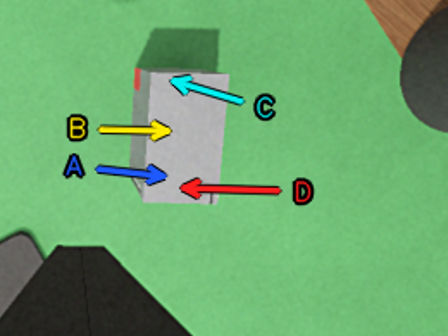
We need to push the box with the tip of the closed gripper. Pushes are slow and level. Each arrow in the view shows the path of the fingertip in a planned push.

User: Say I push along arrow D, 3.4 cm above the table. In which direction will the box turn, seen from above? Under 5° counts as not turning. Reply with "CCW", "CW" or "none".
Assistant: CW
